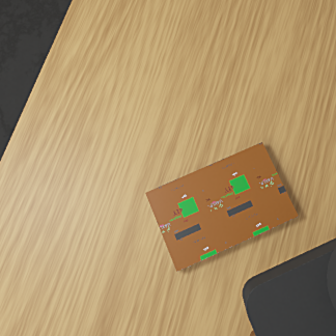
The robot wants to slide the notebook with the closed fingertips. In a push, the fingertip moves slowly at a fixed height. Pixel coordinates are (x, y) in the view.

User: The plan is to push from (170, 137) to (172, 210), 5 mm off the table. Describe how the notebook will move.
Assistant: It slides, and turns counterclockwise by about 20° (seen from above).
